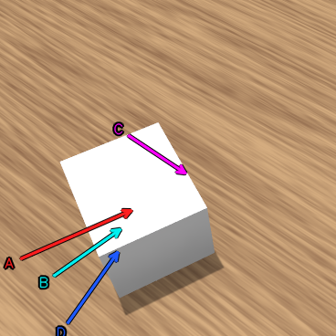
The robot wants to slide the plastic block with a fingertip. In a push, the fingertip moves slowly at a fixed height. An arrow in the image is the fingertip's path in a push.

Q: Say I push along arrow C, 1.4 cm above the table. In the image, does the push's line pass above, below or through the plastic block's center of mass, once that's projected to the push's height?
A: Above it

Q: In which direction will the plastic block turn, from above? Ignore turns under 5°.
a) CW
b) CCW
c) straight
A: a
